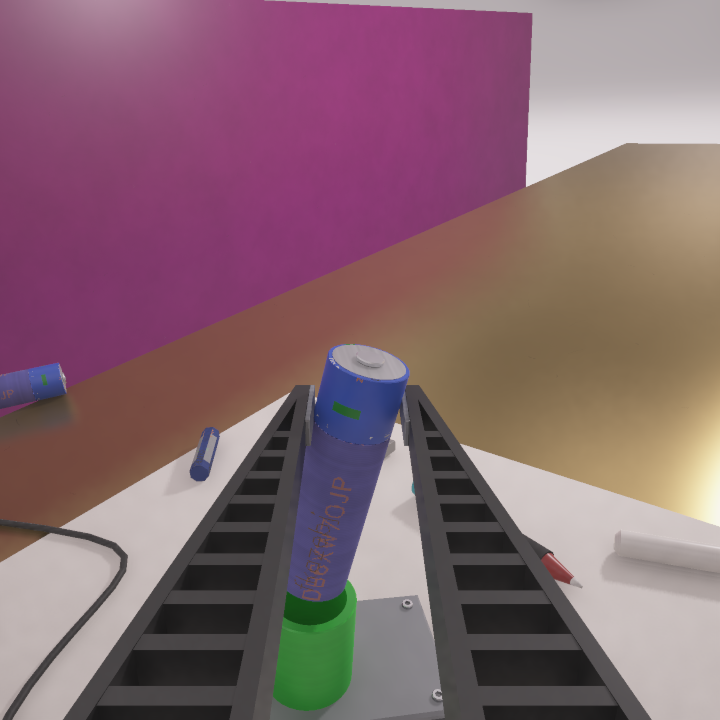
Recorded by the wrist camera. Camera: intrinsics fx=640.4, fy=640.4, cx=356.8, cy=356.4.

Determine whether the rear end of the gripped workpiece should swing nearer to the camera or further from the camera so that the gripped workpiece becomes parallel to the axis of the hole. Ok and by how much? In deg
1.1° further
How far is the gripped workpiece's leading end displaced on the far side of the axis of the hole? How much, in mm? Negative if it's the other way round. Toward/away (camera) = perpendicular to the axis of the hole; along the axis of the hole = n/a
-0.4
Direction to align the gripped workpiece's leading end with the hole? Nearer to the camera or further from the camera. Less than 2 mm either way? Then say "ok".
ok
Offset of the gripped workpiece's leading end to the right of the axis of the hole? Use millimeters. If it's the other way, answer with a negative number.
0.0
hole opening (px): (310, 596)
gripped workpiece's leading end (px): (311, 574)
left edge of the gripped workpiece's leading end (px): (275, 569)
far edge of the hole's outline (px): (311, 571)
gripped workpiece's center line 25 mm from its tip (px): (329, 506)
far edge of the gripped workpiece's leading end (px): (312, 550)
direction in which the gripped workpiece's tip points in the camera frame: [-0.23, 0.89, 0.39]
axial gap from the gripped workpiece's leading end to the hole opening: 8.6 mm
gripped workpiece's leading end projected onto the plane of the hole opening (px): (310, 597)
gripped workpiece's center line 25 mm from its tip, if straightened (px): (313, 503)
